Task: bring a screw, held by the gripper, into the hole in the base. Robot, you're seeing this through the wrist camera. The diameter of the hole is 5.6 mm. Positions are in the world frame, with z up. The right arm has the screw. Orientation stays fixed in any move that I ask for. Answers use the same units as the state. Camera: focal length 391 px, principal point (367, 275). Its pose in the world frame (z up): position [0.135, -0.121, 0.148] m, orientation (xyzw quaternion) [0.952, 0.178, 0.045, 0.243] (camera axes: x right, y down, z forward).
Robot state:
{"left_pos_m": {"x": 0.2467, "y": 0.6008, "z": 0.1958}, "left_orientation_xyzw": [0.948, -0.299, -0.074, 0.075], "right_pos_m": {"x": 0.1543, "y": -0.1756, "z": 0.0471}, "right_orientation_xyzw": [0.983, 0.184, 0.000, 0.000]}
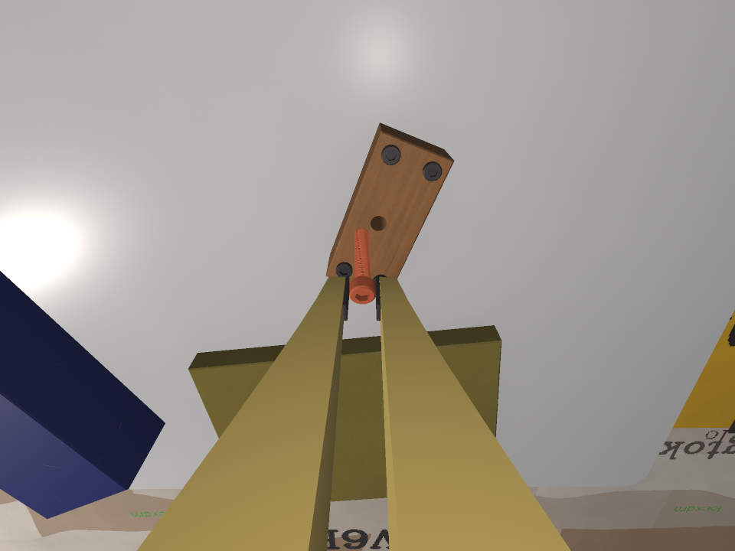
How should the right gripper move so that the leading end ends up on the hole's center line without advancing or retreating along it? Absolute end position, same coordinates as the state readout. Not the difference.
{"x": 0.1586, "y": -0.1706, "z": 0.0471}

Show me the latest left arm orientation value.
[0.948, -0.299, -0.074, 0.075]

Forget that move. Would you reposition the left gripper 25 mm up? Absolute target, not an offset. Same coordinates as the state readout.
{"x": 0.2467, "y": 0.6008, "z": 0.2208}
